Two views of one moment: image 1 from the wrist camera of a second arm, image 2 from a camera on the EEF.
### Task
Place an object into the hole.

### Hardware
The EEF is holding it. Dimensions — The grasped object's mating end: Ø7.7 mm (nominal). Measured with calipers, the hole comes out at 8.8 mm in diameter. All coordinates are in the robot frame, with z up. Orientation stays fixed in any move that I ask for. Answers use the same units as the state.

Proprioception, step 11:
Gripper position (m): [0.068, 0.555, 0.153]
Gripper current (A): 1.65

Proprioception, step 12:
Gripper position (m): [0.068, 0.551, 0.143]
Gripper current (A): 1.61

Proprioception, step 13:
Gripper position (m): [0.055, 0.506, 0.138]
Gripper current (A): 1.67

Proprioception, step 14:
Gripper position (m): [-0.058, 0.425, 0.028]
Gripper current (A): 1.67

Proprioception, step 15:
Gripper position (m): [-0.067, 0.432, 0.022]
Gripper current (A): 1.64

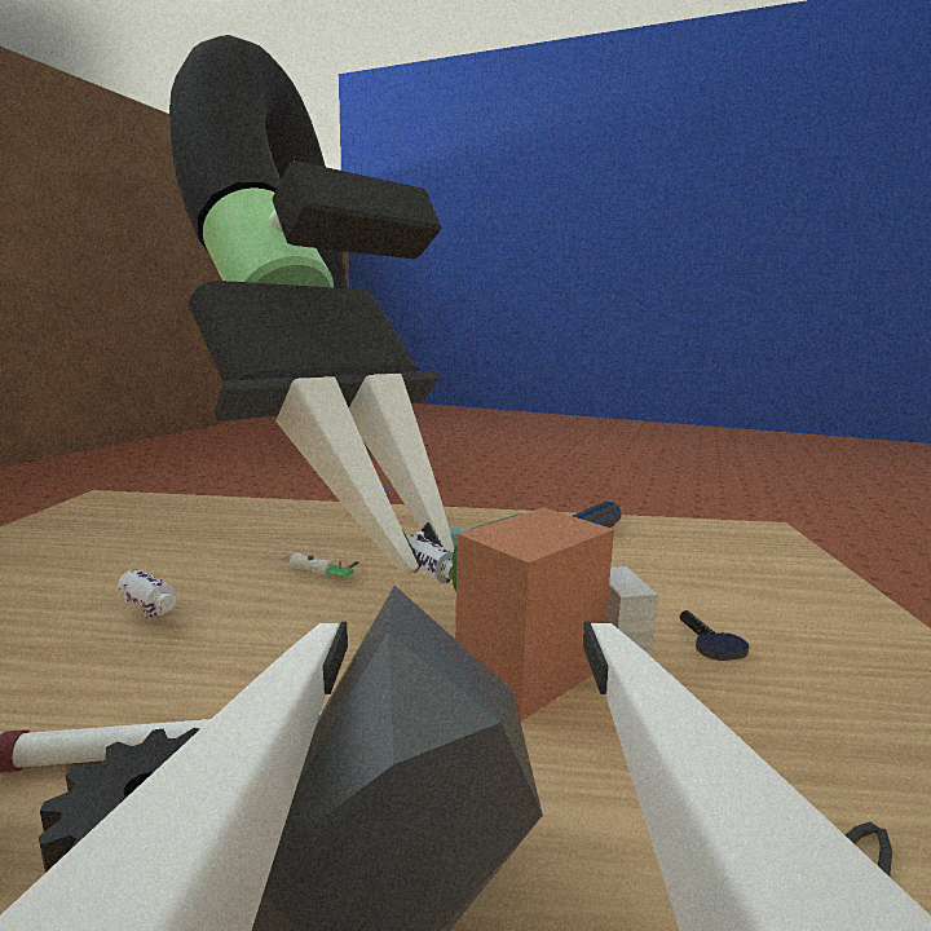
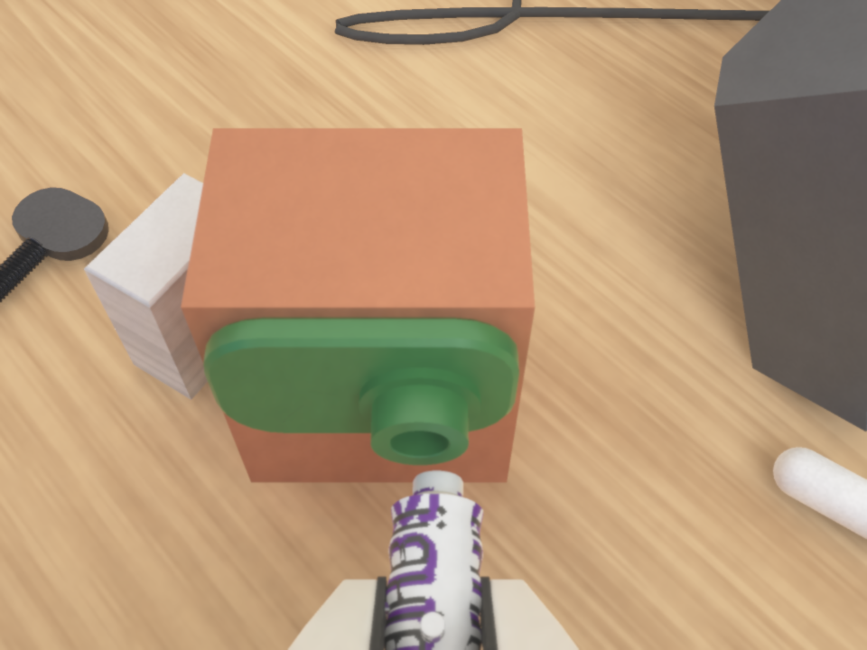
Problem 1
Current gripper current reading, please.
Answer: 1.64 A
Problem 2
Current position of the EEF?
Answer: [-0.067, 0.432, 0.022]
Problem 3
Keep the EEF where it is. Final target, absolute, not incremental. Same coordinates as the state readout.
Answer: [-0.067, 0.432, 0.022]
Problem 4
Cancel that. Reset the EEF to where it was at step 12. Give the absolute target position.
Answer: [0.068, 0.551, 0.143]
